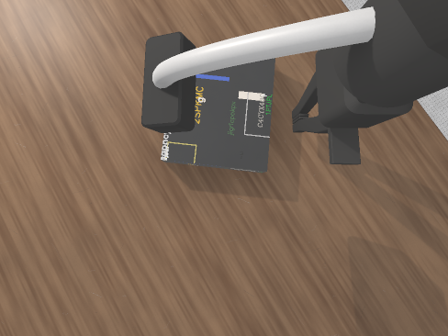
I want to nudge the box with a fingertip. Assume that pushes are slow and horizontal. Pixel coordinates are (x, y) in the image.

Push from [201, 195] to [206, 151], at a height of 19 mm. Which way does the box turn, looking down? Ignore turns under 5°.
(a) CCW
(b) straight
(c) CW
b
